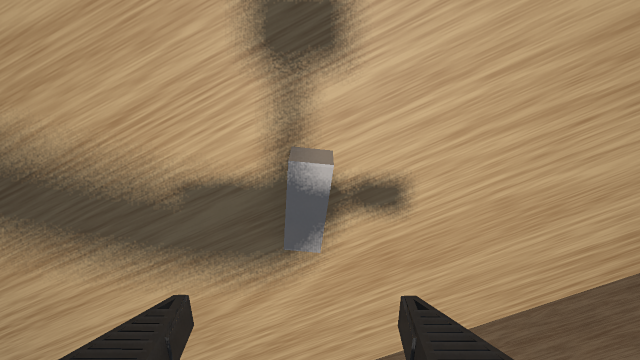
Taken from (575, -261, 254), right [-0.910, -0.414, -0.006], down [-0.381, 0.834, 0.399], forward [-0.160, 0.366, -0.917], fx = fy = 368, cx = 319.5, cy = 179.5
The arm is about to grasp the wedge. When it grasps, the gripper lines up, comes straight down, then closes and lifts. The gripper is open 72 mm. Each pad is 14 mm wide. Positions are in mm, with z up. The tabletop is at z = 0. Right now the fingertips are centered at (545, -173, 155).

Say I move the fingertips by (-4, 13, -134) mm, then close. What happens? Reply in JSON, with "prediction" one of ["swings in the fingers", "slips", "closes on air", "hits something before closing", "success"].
{"prediction": "success"}

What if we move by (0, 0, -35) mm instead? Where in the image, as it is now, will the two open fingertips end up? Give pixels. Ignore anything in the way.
(217, 252) and (383, 252)
